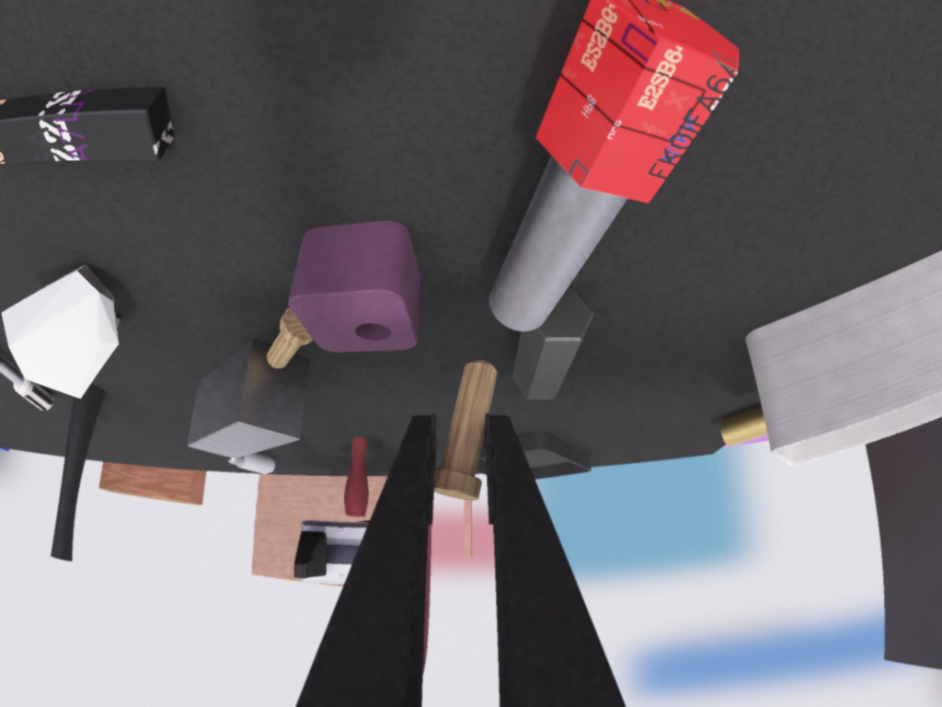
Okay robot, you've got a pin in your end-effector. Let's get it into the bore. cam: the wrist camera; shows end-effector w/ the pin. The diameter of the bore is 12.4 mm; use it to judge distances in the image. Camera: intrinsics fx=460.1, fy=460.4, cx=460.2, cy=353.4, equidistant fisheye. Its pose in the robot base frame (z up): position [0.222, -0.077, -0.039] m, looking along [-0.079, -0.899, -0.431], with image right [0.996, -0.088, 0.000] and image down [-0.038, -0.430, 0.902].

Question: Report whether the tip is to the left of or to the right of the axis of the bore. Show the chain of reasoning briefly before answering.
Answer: Tip at [482, 364], bore at [373, 332]
Gap along the axis ≈ 8.4 mm
Pushed straight in, it lands at [481, 343]
Its miss has a component of 109.4 px to the right
Scale that way ≈ 2.89 px/mm
Offset = 109.4 / 2.89 = 37.9 mm
Answer: Right

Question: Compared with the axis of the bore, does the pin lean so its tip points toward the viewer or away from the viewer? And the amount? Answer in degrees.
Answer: 1° toward

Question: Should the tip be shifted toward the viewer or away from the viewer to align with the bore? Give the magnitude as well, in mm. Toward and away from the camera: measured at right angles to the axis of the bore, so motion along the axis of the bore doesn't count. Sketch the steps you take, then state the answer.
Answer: Tip at [482, 364], bore at [373, 332]
Gap along the axis ≈ 8.4 mm
Pushed straight in, it lands at [481, 343]
Its miss has a component of 7.3 px away from the viewer
Scale that way ≈ 1.34 px/mm
Offset = 7.3 / 1.34 = 5.4 mm
Answer: 5.4 mm toward

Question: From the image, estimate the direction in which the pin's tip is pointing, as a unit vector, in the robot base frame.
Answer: [0.22, -0.01, -0.98]

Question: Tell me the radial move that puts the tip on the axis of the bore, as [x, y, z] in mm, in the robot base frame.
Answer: [-36.4, 11.7, 0.0]

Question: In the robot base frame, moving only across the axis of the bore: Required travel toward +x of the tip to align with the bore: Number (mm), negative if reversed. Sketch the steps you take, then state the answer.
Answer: Move to the right ≈ -37.8 mm, along [0.99, -0.17, 0.00]
Move away from the viewer ≈ -5.5 mm, along [-0.17, -0.99, 0.00]
x: -37.8 × 0.99 + -5.5 × -0.17 = -36.5 mm
Answer: -36.5

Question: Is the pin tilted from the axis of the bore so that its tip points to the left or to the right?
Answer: Right

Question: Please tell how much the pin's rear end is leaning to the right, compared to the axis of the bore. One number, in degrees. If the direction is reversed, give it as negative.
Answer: -13

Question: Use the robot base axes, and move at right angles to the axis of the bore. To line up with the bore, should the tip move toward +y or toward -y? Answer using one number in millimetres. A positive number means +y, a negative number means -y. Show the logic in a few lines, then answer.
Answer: Move to the right ≈ -37.8 mm, along [0.99, -0.17, 0.00]
Move away from the viewer ≈ -5.5 mm, along [-0.17, -0.99, 0.00]
y: -37.8 × -0.17 + -5.5 × -0.99 = 11.9 mm
Answer: 11.9

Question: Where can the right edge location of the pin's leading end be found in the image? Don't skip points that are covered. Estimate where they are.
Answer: [492, 367]

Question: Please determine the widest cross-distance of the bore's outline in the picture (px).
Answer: 36

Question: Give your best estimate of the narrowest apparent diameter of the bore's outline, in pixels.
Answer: 17

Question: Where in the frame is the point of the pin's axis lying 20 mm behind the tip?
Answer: [469, 419]

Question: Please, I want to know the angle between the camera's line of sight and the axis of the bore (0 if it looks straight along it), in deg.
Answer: 62

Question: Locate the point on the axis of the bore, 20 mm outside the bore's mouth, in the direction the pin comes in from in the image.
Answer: [368, 386]
